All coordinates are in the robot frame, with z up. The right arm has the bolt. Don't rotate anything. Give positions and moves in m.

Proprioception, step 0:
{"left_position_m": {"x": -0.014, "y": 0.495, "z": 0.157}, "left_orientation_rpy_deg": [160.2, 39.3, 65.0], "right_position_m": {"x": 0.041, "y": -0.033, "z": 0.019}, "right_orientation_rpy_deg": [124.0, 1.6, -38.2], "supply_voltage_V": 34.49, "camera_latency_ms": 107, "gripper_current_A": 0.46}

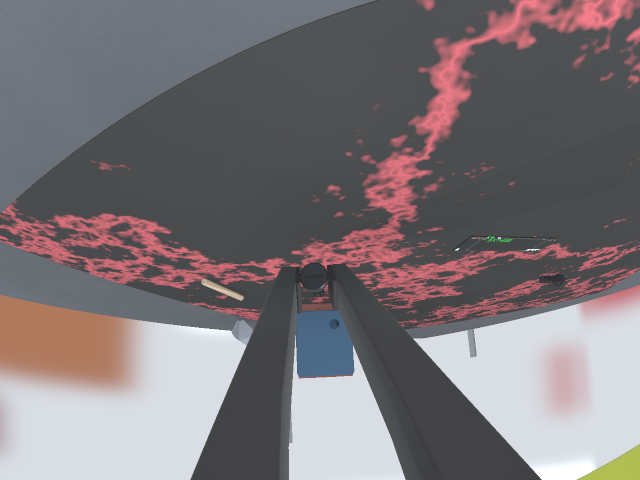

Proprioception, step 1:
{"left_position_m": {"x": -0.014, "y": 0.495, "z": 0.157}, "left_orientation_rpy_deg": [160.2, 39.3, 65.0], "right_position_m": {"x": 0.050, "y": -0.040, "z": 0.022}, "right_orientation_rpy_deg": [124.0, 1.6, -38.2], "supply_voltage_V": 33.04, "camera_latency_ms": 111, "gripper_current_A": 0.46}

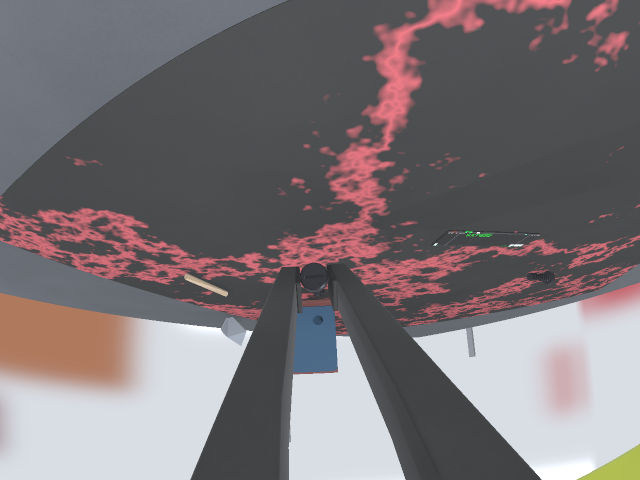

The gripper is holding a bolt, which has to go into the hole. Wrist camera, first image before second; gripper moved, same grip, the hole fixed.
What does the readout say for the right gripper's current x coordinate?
0.050 m
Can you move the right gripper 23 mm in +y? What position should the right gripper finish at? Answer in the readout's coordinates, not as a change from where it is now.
{"x": 0.050, "y": -0.017, "z": 0.022}
